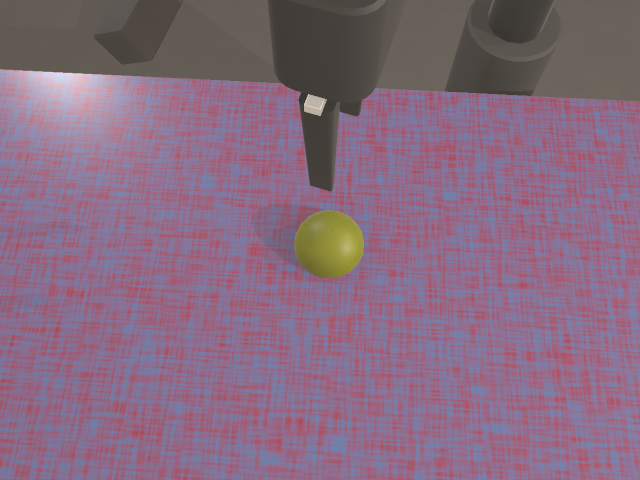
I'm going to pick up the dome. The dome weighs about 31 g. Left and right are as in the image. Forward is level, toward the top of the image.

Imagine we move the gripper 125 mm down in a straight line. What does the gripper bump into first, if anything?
The dome
